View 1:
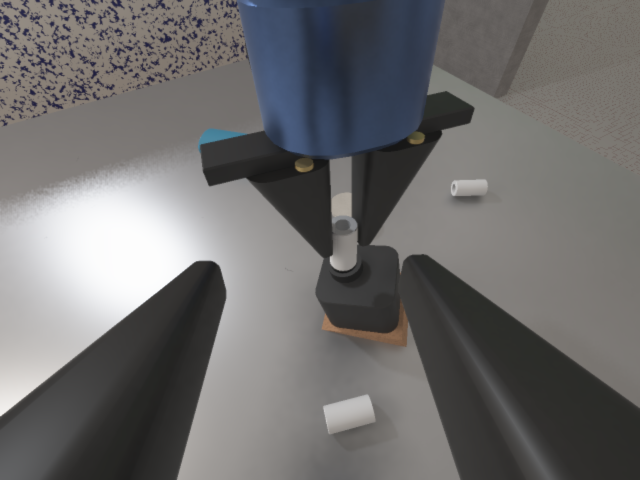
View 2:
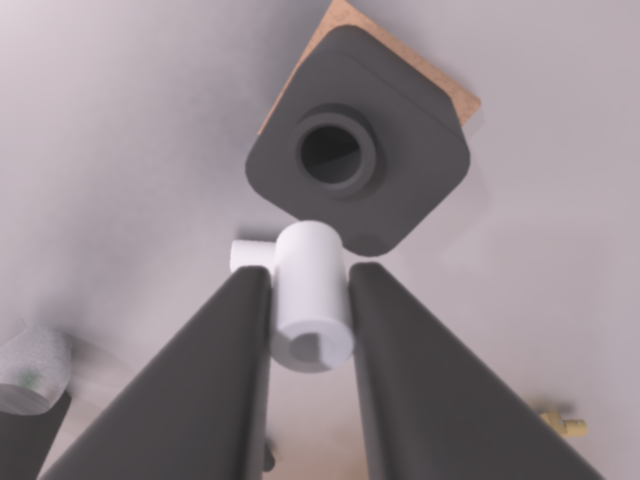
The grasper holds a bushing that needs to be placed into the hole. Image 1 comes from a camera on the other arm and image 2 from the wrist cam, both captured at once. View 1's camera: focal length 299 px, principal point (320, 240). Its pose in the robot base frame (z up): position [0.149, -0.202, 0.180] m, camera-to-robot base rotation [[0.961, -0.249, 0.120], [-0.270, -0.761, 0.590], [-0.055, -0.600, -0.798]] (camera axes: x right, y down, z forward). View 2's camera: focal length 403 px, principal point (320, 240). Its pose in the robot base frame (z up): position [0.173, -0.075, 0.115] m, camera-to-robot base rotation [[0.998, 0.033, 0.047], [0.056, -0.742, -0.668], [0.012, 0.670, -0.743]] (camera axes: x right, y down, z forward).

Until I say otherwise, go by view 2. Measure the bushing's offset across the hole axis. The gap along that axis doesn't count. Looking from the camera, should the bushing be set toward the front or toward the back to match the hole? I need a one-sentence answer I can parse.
It should be set toward the front.
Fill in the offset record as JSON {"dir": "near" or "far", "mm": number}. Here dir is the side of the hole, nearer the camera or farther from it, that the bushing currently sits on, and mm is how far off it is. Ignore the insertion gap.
{"dir": "far", "mm": 11}
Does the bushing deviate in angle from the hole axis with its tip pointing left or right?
left
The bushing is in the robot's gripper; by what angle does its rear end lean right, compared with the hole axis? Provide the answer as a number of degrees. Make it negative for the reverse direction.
+11.0
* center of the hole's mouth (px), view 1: (344, 262)
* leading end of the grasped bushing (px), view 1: (343, 260)
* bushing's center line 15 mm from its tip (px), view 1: (342, 238)
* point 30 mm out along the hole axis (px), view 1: (332, 226)
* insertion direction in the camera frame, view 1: [0.25, 0.62, 0.75]
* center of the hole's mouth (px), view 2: (330, 158)
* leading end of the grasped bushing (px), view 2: (309, 248)
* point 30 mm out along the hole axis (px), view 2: (302, 242)
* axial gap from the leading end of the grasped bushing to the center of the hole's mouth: 17 mm
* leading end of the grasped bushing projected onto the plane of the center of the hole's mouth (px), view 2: (322, 203)
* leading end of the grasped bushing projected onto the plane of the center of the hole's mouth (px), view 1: (349, 278)
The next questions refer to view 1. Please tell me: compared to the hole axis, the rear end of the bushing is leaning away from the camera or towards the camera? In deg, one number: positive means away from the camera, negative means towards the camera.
+1.1
